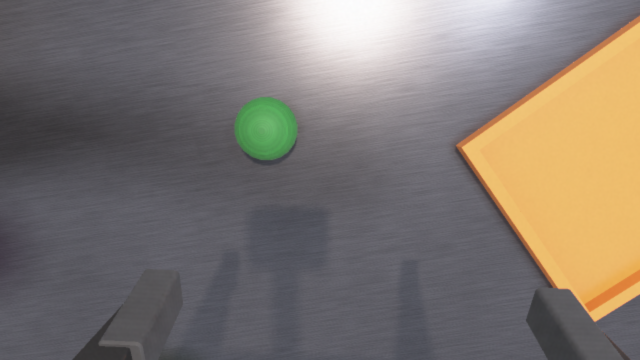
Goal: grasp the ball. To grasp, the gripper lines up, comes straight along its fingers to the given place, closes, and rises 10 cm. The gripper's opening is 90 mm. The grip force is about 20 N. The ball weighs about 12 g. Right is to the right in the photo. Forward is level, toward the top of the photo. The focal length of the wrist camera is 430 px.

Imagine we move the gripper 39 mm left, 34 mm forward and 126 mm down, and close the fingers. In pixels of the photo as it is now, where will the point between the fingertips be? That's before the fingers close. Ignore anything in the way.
(266, 131)

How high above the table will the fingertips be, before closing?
20 mm

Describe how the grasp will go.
It's held firmly, and lifts cleanly.

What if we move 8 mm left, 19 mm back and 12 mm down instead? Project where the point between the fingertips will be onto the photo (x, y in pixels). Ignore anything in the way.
(322, 339)

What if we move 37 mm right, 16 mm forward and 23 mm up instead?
(553, 272)
